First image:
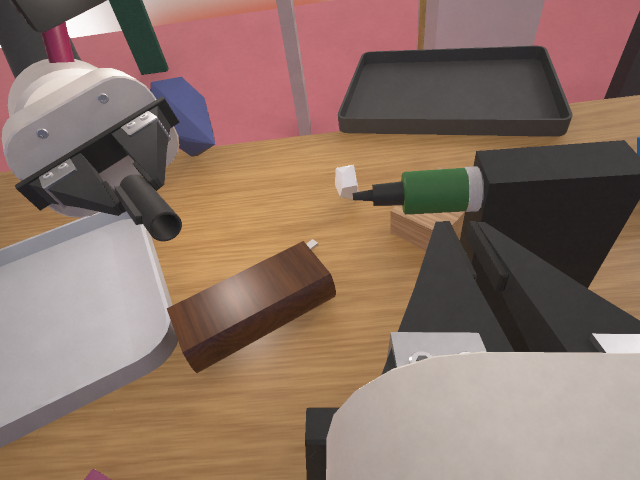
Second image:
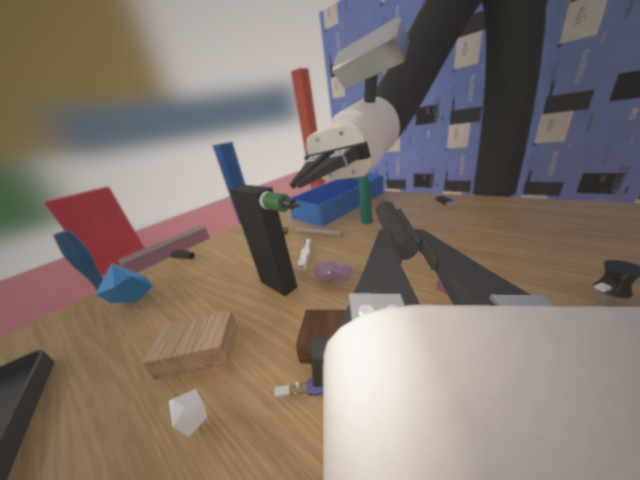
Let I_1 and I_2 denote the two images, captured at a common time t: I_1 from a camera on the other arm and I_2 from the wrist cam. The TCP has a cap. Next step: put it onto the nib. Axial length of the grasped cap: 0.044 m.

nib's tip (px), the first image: (352,196)
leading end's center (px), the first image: (166,227)
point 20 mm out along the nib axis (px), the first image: (300,199)
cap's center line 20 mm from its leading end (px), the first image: (150,207)
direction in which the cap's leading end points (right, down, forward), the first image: [0.59, 0.43, -0.68]
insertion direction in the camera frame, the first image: [0.99, -0.05, -0.12]
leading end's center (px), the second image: (384,209)
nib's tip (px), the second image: (298,205)
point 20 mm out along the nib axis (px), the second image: (316,208)
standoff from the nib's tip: 69.7 mm
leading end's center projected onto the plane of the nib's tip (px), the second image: (309,199)
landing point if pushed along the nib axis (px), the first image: (353,216)
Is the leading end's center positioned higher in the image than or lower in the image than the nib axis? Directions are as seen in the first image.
lower
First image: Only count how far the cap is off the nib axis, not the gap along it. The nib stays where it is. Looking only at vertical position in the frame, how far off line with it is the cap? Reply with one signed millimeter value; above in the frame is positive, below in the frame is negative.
-7.3 mm
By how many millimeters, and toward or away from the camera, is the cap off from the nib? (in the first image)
9.9 mm toward the camera.
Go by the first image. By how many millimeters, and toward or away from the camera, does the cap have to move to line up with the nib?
9.9 mm away from the camera.
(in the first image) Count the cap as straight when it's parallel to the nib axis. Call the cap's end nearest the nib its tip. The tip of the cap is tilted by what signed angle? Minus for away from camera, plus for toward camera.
+45°
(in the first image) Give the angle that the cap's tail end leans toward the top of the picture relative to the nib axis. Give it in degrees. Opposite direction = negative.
24
